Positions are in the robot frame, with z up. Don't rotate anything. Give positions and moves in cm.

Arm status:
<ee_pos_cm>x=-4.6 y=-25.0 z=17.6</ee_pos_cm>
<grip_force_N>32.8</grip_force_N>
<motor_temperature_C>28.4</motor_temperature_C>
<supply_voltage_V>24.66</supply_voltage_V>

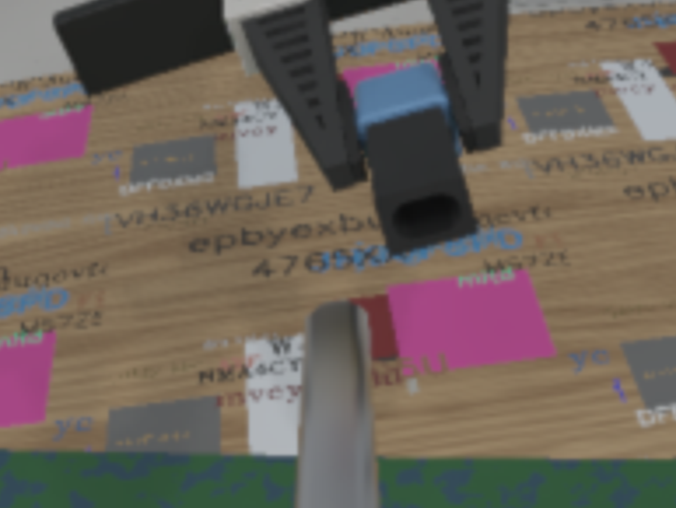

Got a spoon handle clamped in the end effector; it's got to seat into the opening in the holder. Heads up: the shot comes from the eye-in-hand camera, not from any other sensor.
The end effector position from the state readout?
x=-4.6 y=-25.0 z=17.6

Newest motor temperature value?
28.4 C
